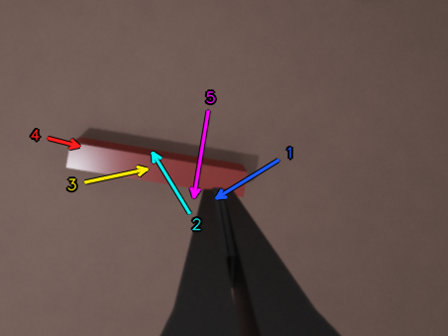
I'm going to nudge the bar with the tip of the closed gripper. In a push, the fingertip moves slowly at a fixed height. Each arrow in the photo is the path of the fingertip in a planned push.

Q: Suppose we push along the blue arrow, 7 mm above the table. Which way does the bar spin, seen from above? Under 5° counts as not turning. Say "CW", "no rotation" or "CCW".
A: CW
